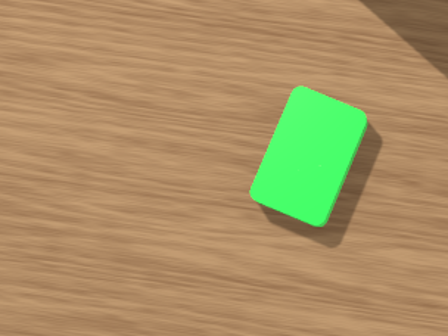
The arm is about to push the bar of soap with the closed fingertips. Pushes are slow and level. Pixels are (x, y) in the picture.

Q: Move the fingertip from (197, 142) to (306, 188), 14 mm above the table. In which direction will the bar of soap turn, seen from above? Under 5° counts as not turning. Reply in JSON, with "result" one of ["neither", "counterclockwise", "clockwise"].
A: {"result": "counterclockwise"}

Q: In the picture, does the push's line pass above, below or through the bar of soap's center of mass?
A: Below it

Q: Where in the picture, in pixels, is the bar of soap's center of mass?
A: (309, 157)

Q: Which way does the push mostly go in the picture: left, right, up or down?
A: right
